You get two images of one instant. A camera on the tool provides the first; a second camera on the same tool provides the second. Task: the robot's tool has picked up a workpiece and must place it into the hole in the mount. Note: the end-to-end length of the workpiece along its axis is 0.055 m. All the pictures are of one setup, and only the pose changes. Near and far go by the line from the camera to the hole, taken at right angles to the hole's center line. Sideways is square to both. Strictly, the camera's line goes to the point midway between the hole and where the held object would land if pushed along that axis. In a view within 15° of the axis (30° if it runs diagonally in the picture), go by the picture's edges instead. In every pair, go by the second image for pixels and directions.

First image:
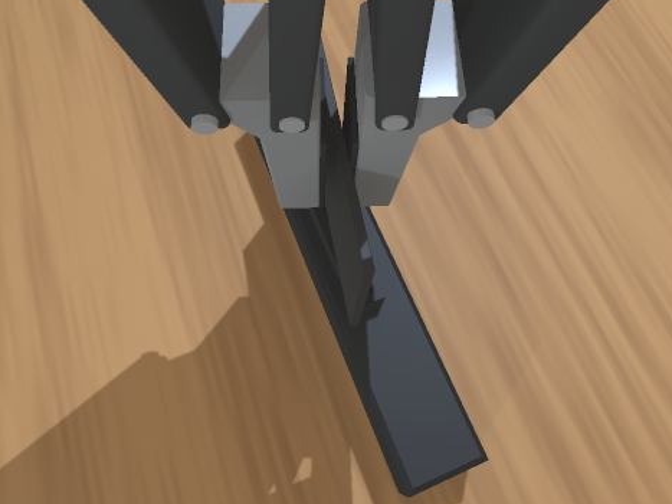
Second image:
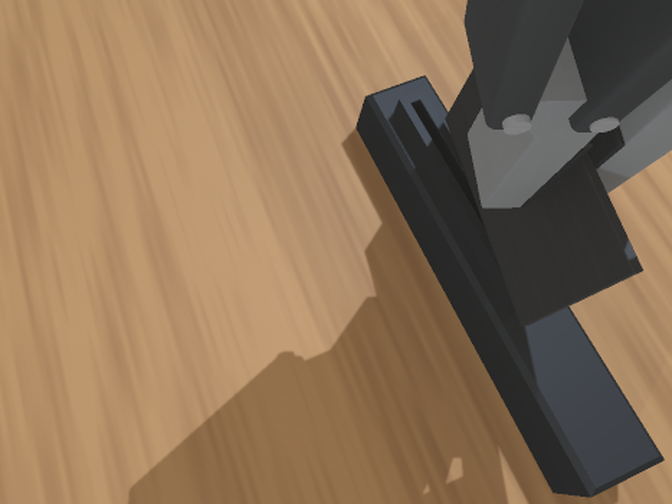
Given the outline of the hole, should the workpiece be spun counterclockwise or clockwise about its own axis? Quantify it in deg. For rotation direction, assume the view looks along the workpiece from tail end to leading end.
Counterclockwise, 11°
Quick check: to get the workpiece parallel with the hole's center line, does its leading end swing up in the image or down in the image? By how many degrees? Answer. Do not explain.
0°
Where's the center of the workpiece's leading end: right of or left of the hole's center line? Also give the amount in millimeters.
Right, 2.8 mm

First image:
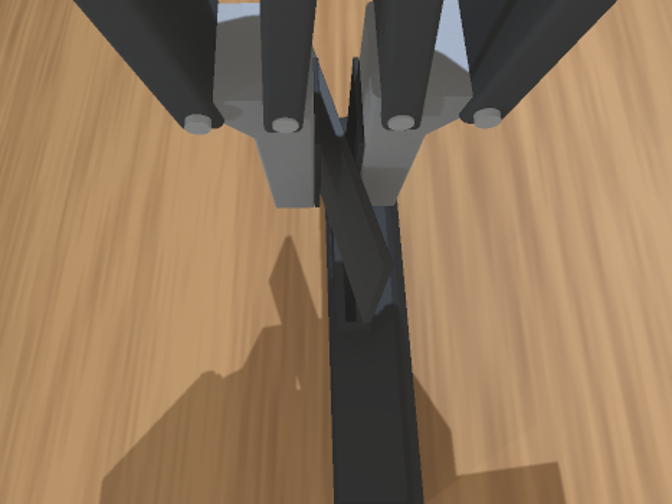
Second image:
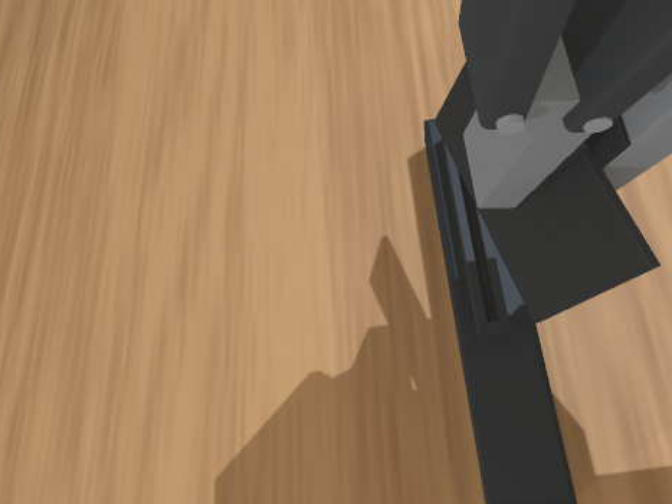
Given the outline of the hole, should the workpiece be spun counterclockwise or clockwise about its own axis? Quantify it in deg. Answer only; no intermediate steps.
Clockwise, 16°
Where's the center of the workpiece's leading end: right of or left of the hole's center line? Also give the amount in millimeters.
Right, 2.8 mm

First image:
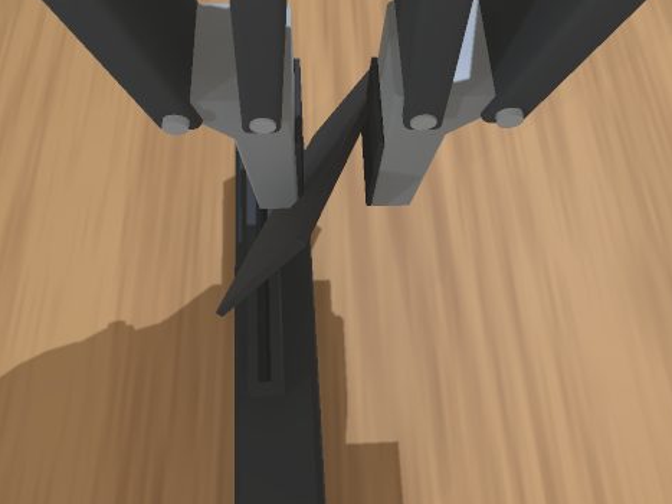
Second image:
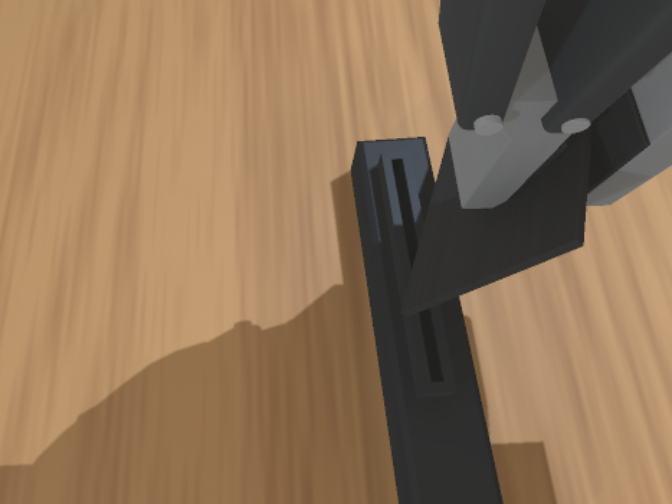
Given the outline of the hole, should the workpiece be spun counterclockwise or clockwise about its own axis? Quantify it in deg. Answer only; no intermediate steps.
Counterclockwise, 28°
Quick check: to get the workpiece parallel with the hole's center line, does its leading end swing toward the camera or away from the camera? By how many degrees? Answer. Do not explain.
Away, 18°

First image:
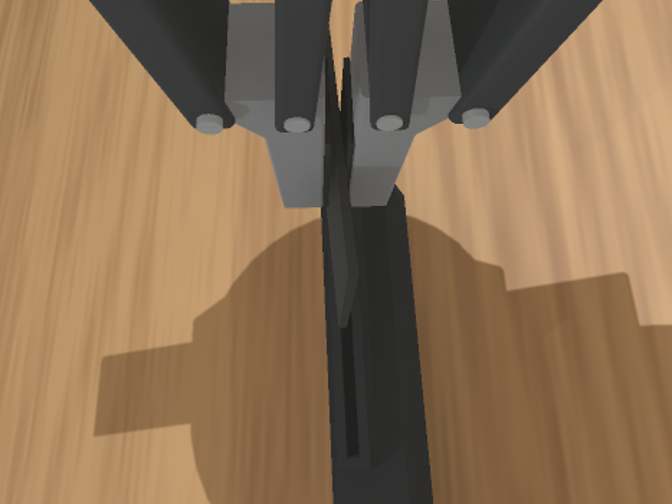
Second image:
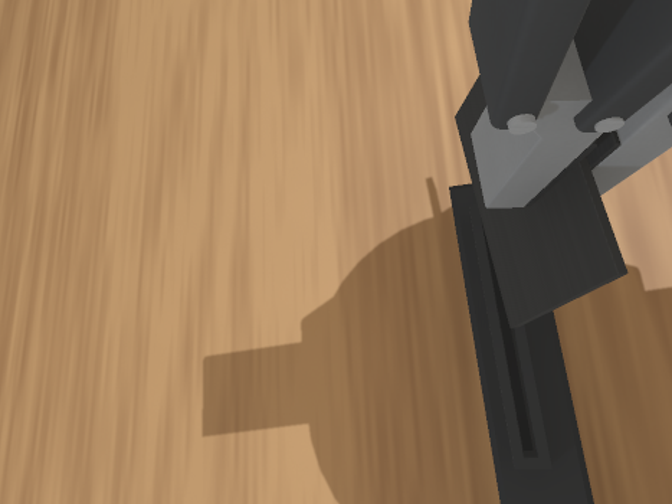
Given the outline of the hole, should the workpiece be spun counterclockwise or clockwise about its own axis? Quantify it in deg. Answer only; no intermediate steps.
Clockwise, 4°
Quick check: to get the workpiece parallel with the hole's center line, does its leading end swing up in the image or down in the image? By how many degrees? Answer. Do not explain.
Up, 5°
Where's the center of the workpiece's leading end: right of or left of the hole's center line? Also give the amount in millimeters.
Left, 2.4 mm
